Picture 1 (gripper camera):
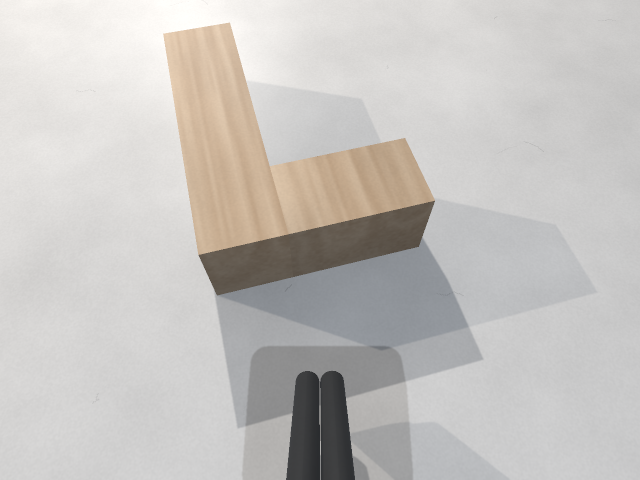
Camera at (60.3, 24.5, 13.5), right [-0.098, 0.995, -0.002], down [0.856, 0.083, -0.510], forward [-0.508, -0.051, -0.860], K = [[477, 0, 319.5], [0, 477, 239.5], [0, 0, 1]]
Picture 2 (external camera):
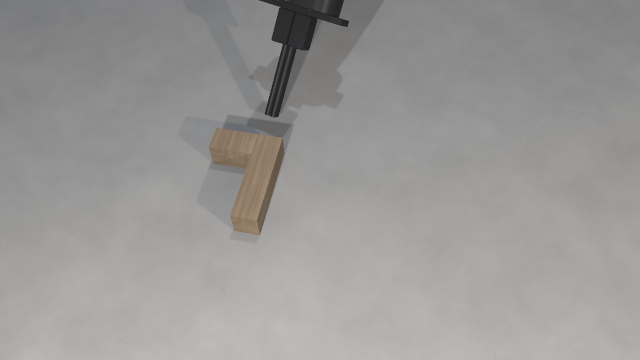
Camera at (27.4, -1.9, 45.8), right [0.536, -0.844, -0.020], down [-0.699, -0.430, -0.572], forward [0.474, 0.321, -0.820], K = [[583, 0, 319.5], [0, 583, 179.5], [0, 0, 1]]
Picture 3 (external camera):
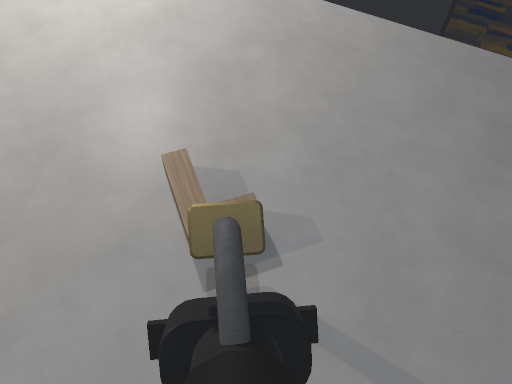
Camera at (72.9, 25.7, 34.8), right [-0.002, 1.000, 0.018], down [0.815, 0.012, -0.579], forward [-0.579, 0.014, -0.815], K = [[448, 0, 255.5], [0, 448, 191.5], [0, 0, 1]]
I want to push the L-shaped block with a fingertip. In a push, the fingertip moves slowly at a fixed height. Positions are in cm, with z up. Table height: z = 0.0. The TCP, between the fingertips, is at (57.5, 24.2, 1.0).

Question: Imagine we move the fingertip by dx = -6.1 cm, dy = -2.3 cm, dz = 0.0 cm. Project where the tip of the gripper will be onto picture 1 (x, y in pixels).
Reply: (268, 193)

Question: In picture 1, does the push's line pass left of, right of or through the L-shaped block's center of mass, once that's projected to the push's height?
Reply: Through it

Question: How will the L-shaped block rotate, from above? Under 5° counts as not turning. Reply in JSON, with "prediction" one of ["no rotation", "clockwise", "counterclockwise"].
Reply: {"prediction": "no rotation"}

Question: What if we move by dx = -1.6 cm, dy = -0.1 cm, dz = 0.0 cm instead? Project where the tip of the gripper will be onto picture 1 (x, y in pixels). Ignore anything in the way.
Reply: (321, 332)

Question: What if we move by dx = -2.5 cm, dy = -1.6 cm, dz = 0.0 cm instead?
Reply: (273, 298)
